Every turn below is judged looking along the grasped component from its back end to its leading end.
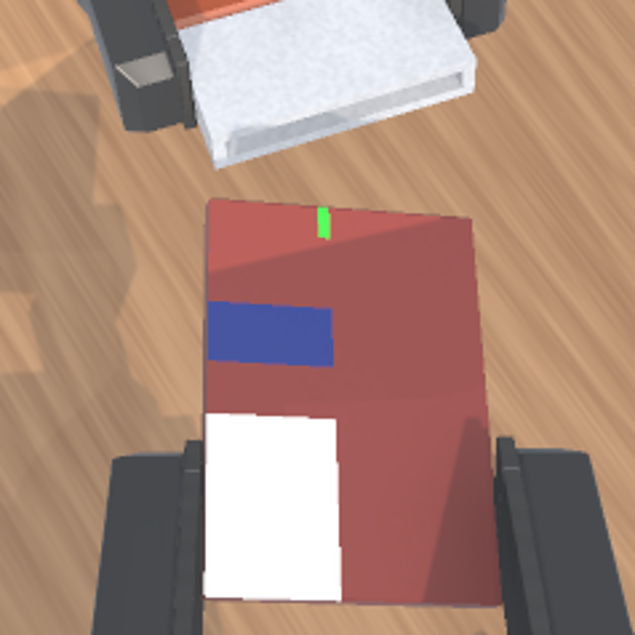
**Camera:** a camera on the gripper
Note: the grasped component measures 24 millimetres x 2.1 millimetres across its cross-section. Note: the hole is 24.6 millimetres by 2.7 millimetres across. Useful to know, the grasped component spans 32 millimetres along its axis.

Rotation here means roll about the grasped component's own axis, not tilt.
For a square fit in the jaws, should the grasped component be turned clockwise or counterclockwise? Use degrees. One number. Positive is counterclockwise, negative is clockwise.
14
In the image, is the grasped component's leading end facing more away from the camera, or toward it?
away
